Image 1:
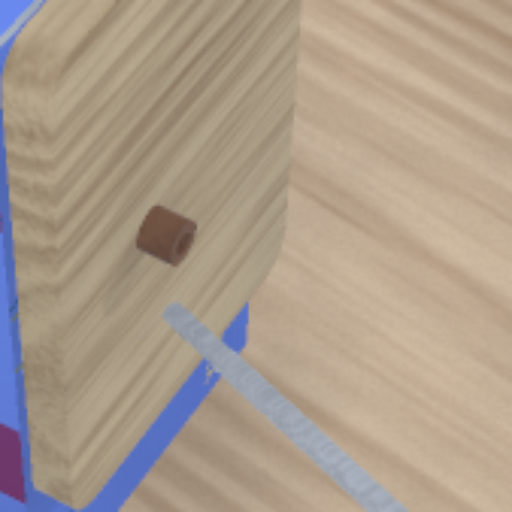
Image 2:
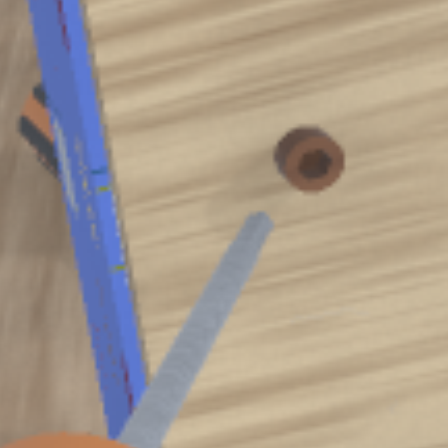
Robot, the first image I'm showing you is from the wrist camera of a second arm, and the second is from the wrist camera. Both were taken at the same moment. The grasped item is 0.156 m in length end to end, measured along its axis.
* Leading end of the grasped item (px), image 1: [170, 310]
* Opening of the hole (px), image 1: [183, 243]
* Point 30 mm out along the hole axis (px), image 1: [408, 349]
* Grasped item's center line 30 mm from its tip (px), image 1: [336, 463]
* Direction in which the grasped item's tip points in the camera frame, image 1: [-0.61, -0.63, 0.49]
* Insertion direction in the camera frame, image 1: [-0.85, -0.45, 0.29]
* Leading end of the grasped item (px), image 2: [258, 224]
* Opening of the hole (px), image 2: [314, 164]
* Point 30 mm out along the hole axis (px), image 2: [401, 251]
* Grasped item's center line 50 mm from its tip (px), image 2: [162, 399]
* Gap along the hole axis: 2.3 mm
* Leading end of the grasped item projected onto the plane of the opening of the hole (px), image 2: [253, 218]
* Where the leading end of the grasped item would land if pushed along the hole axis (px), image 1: [153, 302]
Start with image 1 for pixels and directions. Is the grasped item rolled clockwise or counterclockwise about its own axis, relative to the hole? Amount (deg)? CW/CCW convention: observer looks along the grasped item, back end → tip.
Can't tell exactly from this view: probably between 26 degrees clockwise and 8 degrees counterclockwise. I'd look again from closer, or from another side.
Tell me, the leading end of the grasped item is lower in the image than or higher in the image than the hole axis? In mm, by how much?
Lower, 7.7 mm
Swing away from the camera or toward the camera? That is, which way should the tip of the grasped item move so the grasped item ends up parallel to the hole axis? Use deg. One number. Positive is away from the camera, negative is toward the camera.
-15
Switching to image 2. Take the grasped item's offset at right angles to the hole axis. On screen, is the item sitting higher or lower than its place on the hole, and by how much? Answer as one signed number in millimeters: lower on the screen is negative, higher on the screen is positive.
-5.8 mm
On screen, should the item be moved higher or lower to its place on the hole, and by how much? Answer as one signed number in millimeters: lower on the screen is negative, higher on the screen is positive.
+5.8 mm
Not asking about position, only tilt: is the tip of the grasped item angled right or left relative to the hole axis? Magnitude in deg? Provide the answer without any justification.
Right, 21 degrees
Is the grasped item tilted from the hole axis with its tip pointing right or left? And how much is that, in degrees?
Right, 21 degrees
